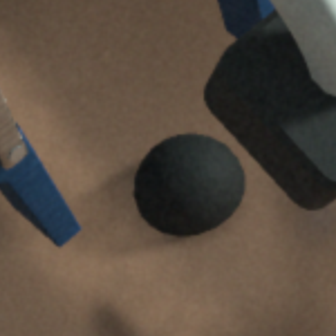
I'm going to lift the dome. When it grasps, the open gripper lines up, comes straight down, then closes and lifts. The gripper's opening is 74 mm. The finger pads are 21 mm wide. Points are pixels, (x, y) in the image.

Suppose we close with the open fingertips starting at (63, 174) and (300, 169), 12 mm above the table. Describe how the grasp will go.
It slips out of the fingers as they lift.
